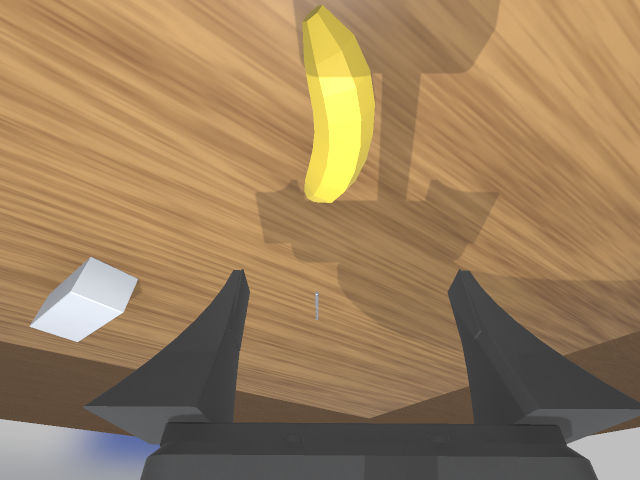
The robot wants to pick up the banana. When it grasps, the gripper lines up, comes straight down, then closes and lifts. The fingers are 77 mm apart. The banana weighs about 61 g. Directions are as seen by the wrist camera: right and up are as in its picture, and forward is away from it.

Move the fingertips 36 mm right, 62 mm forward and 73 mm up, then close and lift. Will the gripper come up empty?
Yes
